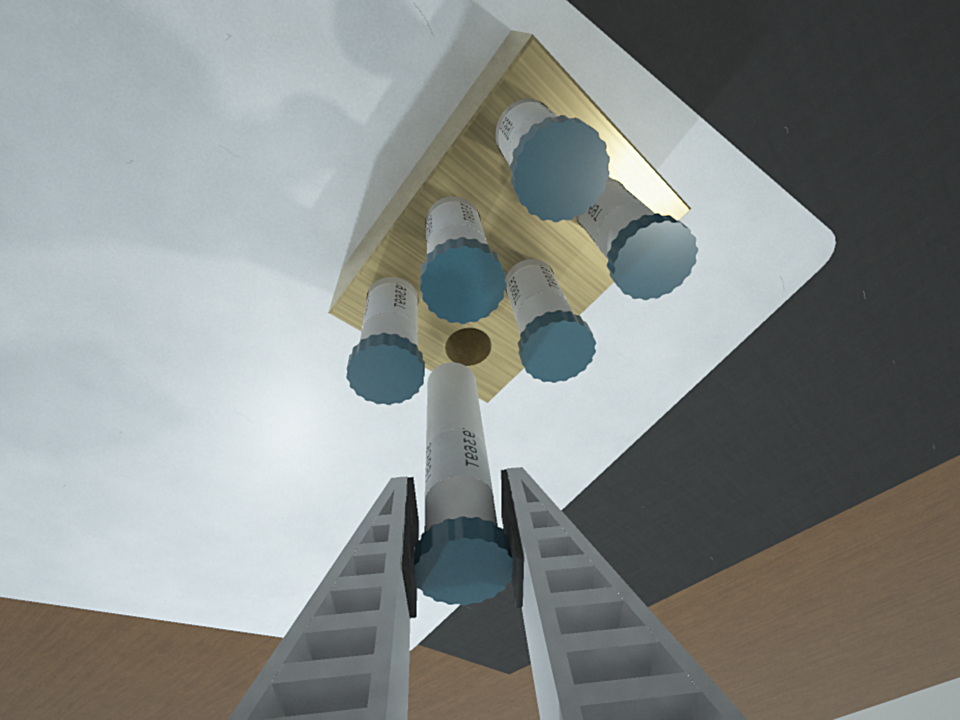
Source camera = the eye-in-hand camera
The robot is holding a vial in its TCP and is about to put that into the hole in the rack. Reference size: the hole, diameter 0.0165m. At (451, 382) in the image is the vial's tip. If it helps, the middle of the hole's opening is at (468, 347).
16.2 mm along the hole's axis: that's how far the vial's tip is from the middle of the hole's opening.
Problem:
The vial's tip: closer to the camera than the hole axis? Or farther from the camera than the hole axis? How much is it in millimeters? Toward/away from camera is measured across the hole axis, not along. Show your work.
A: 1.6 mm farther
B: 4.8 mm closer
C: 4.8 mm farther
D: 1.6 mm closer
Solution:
Leading end at (451, 382), hole at (468, 347)
Gap along the axis ≈ 16.2 mm
Pushed straight in, it lands at (449, 353)
Its miss has a component of 3.8 px farther from the camera
Scale that way ≈ 2.31 px/mm
Offset = 3.8 / 2.31 = 1.6 mm
=> A
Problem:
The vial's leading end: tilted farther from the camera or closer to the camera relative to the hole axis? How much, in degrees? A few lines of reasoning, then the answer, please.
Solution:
If it were straight, the vial would be seen about 39° from end-on
It's seen about 31° from end-on
Its tail end leans 39 - 31 = 8° closer to the camera, so its leading end points farther from the camera
=> 8° farther
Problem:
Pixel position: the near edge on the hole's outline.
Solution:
(466, 327)
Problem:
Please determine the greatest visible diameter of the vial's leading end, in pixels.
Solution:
44
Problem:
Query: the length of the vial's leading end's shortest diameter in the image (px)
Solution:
37
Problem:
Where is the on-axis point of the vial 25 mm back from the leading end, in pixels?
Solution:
(454, 428)
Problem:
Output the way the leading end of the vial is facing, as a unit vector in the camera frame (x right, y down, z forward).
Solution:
[-0.09, -0.48, 0.87]
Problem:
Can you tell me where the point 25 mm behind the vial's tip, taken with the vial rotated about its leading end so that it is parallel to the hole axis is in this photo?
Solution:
(456, 437)
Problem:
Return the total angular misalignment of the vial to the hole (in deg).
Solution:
8
